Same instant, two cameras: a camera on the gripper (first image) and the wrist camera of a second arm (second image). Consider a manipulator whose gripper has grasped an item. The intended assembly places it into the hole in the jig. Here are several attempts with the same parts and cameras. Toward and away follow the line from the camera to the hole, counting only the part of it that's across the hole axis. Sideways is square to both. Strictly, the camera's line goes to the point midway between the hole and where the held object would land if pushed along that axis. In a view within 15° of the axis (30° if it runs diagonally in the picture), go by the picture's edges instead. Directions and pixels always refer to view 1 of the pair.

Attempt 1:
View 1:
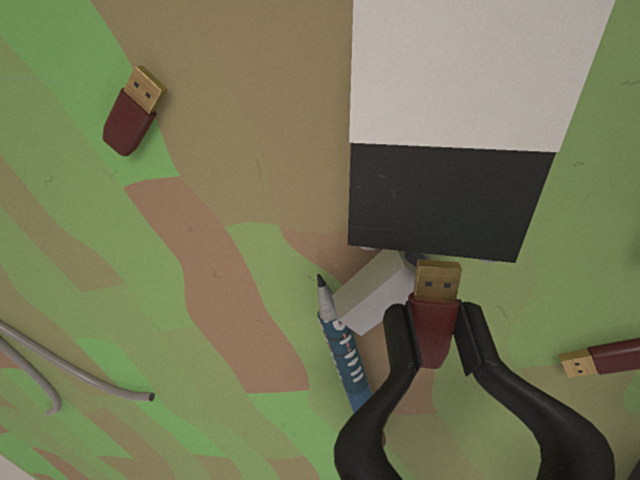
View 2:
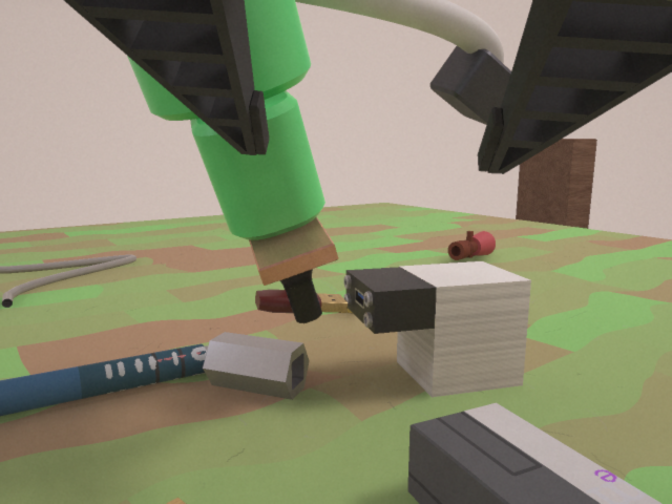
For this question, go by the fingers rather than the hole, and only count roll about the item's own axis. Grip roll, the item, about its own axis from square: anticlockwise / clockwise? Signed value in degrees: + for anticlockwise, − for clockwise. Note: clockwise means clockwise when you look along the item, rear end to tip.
10

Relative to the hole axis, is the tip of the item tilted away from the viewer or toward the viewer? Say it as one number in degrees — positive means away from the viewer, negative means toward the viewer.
6

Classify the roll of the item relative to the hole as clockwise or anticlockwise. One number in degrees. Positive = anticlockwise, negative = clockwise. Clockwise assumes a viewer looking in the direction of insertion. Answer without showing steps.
-4
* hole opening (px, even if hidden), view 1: [428, 237]
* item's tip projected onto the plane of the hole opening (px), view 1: [445, 238]

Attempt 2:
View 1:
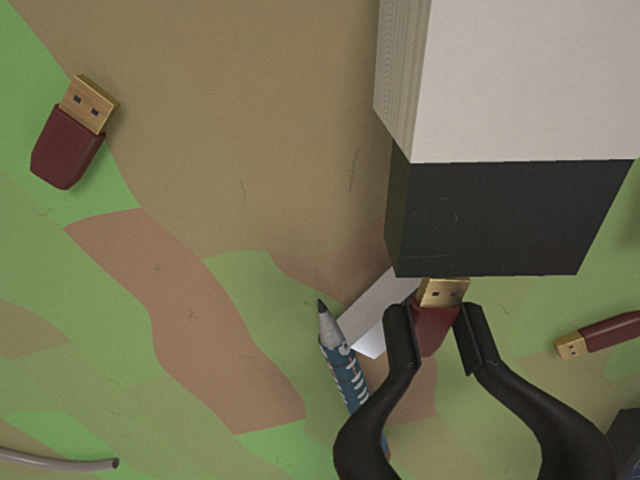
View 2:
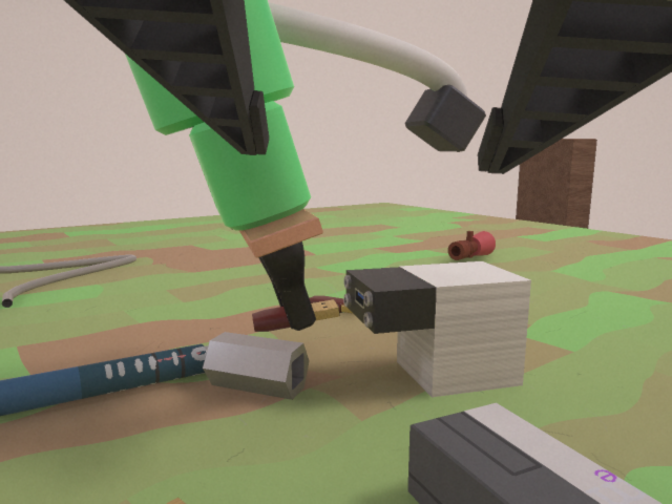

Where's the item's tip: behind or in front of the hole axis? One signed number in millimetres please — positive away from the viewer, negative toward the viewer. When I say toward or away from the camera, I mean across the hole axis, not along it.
2.8

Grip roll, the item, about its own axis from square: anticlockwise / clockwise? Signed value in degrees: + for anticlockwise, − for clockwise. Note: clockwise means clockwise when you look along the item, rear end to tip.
0

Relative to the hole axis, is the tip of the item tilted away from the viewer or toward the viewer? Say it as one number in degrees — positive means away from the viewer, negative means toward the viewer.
-4

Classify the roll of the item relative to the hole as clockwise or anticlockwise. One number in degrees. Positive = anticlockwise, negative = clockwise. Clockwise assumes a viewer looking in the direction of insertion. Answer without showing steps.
-1
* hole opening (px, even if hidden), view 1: [474, 256]
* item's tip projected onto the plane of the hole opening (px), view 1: [455, 245]

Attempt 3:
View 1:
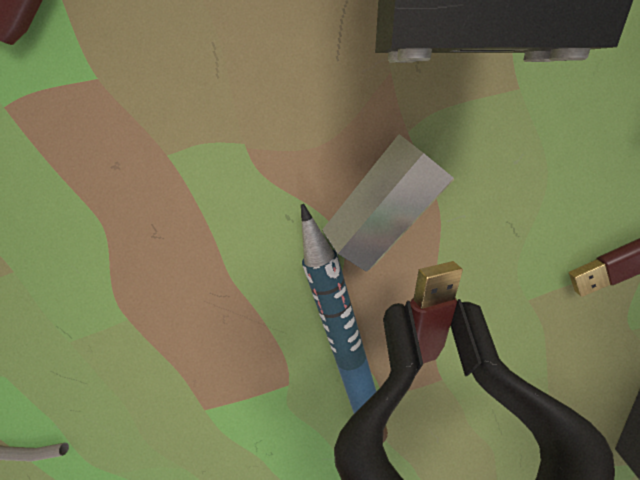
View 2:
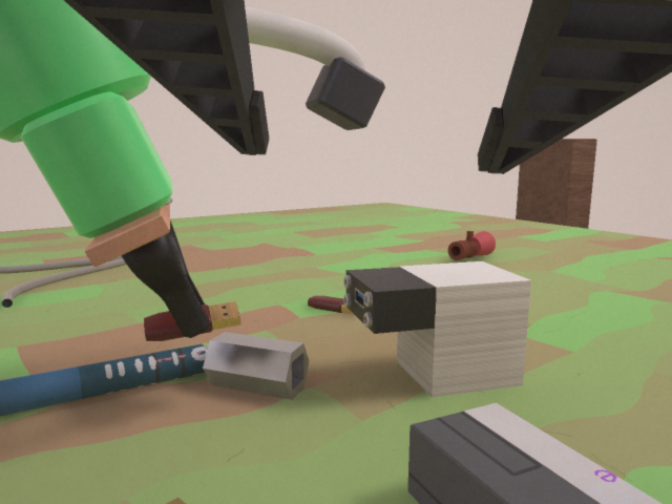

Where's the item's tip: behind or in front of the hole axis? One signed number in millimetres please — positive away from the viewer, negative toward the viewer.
2.3

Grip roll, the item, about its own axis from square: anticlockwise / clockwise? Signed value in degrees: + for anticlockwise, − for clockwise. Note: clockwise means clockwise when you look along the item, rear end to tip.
-17

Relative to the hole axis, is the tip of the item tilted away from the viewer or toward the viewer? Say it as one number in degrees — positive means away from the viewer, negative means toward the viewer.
-6

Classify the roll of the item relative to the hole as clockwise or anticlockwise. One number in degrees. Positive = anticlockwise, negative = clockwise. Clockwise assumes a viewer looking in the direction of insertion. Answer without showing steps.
-17
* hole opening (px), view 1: [487, 50]
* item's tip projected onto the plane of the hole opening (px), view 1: [482, 51]

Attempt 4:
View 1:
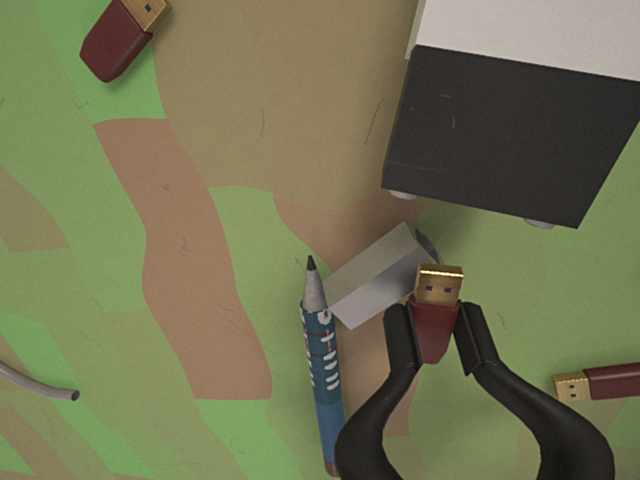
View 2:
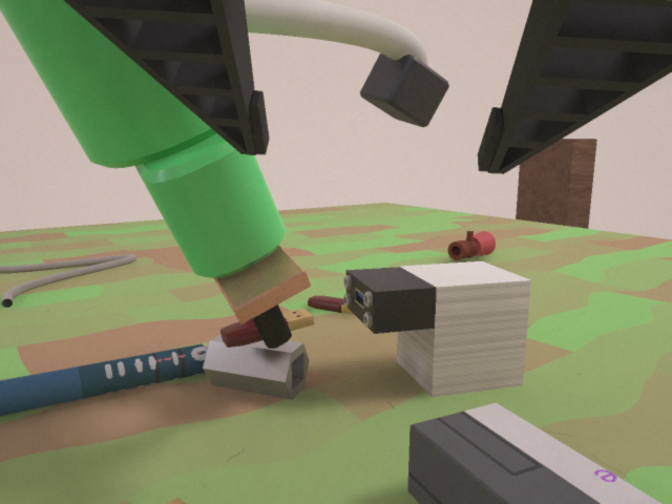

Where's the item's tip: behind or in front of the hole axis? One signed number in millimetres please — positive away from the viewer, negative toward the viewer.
6.3

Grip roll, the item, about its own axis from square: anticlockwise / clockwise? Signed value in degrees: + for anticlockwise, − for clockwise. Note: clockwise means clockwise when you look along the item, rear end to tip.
12

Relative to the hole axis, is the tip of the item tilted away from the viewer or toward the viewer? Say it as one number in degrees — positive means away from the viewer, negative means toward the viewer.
-9

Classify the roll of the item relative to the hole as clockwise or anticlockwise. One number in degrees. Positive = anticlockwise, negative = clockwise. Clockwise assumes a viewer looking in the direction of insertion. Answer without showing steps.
0
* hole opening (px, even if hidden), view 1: [470, 196]
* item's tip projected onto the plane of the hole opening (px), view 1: [471, 190]

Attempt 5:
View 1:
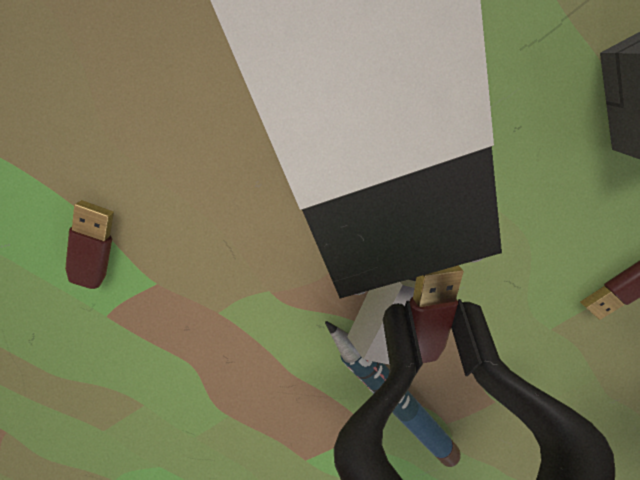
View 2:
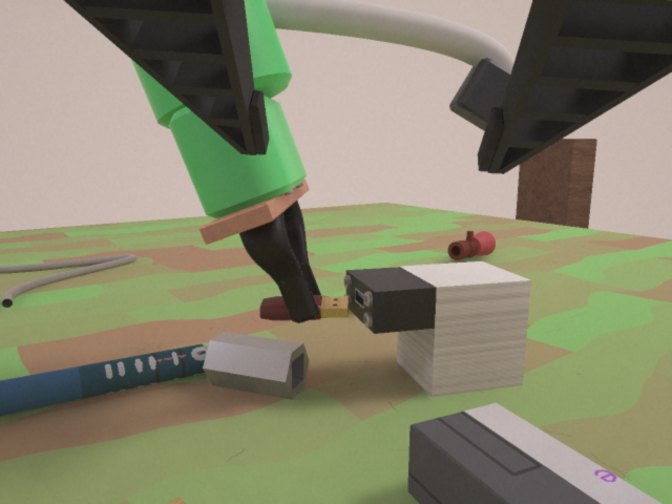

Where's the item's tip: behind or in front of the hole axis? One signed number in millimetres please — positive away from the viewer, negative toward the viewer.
2.4

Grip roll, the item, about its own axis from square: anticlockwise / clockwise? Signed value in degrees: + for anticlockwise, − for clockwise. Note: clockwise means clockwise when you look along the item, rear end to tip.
-10

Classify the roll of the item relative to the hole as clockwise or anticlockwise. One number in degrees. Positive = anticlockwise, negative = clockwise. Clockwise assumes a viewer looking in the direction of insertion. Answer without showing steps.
-10
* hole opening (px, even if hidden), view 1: [411, 258]
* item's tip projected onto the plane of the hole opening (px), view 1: [436, 248]
